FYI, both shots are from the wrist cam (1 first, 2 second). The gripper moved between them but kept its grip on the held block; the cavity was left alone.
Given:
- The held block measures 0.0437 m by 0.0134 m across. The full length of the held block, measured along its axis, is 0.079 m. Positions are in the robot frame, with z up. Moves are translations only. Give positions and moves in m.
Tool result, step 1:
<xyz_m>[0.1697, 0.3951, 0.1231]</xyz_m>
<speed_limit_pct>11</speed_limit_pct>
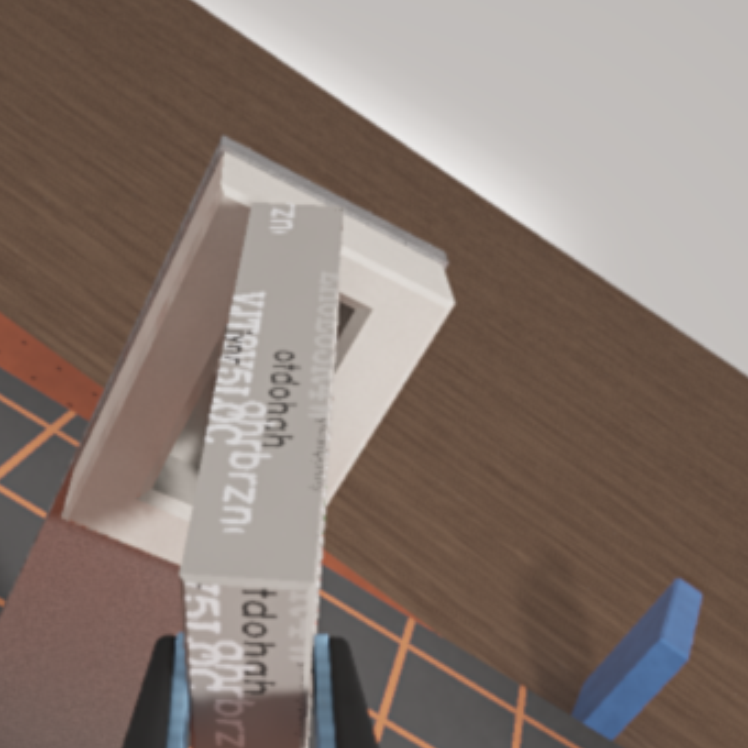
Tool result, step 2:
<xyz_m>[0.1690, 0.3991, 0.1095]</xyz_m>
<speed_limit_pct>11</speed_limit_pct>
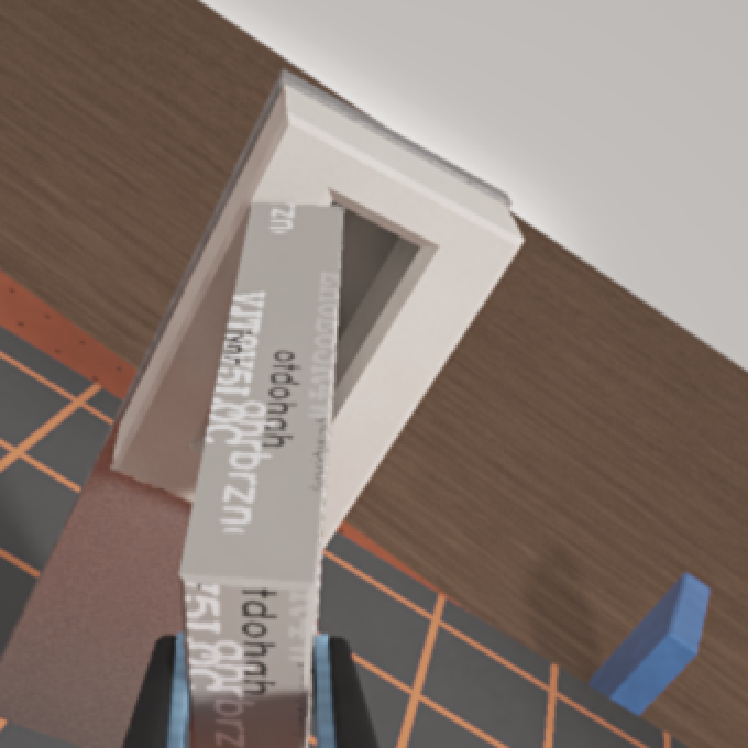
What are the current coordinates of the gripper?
[0.1690, 0.3991, 0.1095]
